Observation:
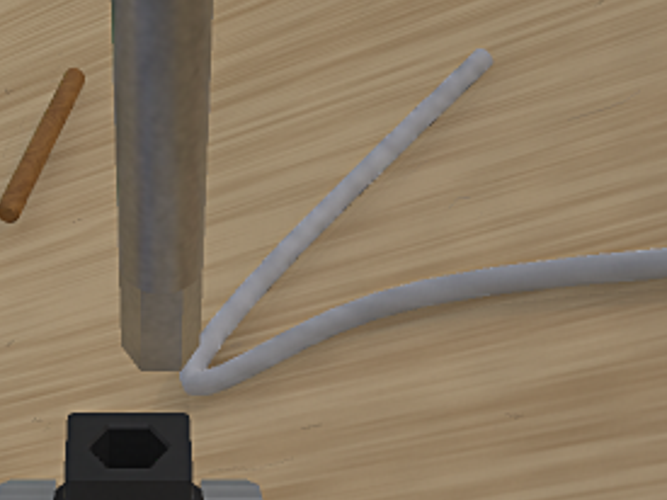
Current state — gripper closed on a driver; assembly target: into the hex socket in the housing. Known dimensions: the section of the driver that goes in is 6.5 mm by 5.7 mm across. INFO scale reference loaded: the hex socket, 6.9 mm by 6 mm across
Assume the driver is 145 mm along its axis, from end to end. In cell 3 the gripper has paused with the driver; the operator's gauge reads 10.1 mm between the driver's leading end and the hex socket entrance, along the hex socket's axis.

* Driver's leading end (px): [160, 348]
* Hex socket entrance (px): [128, 445]
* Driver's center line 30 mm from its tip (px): [162, 46]
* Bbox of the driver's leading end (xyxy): [123, 322, 197, 374]
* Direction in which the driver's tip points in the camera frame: [0.02, 0.58, 0.81]
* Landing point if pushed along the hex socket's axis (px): [158, 446]
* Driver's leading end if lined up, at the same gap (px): [128, 347]
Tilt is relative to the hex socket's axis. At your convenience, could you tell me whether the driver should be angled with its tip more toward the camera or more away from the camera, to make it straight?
Toward
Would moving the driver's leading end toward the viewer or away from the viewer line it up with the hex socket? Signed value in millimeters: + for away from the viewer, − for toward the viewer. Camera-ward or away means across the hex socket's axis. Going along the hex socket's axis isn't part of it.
0.0
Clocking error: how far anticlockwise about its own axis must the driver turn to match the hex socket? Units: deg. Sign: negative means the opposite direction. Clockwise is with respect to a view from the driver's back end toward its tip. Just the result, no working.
0
